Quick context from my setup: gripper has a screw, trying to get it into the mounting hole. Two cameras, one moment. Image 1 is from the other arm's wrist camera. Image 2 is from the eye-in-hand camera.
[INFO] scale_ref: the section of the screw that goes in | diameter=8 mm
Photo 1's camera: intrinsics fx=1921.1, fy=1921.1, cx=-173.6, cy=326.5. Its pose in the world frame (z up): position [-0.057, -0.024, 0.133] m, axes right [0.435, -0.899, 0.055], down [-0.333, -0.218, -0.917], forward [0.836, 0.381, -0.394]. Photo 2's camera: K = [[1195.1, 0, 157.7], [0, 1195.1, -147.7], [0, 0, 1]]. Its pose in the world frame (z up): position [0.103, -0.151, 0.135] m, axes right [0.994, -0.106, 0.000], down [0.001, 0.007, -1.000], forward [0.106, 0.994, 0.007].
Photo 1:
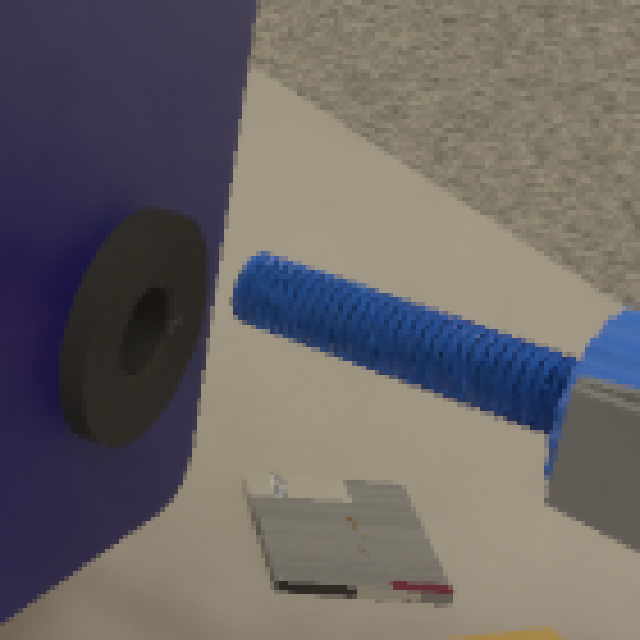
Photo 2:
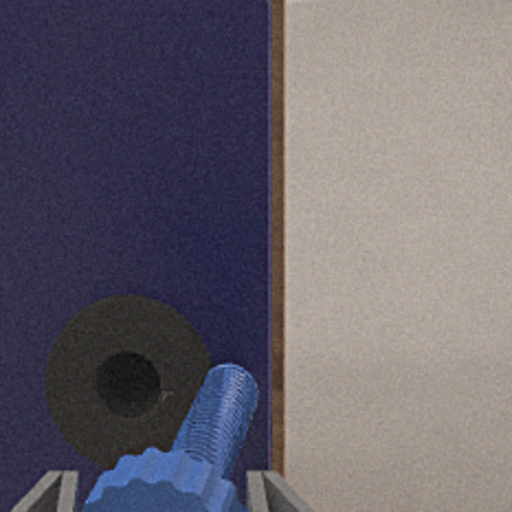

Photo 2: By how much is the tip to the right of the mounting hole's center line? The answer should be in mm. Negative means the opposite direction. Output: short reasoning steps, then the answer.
Tip at (230, 391), mounting hole at (128, 386)
Gap along the axis ≈ 3.6 mm
Pushed straight in, it lands at (232, 379)
Its miss has a component of 100.3 px to the right
Scale that way ≈ 7.06 px/mm
Offset = 100.3 / 7.06 = 14.2 mm
Answer: 14.2
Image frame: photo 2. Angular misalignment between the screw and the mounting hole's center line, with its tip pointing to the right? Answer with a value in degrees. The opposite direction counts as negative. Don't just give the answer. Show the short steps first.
Tip at (230, 391)
30 mm back along its center line: (184, 501)
If it were straight, that would be at (216, 506)
The difference has a component of 32.6 px to the left
At about 8.86 px/mm, that's 32.6 / 8.86 = 3.7 mm
Its rear end leans asin(3.7 / 30) = 7° that way, so its tip points to the right
Answer: 7
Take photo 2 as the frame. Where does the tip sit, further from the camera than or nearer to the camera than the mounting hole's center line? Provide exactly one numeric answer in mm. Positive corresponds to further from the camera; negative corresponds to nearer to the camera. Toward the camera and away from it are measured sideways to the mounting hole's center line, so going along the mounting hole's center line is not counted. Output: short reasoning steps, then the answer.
Photo 2: tip at (230, 391), mounting hole at (128, 386)
Photo 1: tip at (252, 286), mounting hole at (148, 332)
Let g be the gap along the axis, d the offset away from photo 2's camera, and s the offset to the right in photo 2
s ≈ 14.2 mm
In photo 2 it looks -4.1 mm out along the axis: 0.42 g + 0.9 d - 0.08 s = -4.1
In photo 1 it looks 8.6 mm out along the axis: 0.91 g + 0.09 d + 0.41 s = 8.6
Solving: g = 3.5 mm, d = -4.9 mm
Answer: -4.9
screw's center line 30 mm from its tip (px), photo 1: (521, 382)
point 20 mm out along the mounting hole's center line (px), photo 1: (334, 393)
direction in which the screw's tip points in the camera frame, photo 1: [-0.70, -0.31, 0.64]
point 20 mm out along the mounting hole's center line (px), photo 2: (105, 455)
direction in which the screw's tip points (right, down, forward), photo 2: [0.24, 0.01, 0.97]
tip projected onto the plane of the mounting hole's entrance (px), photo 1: (221, 277)
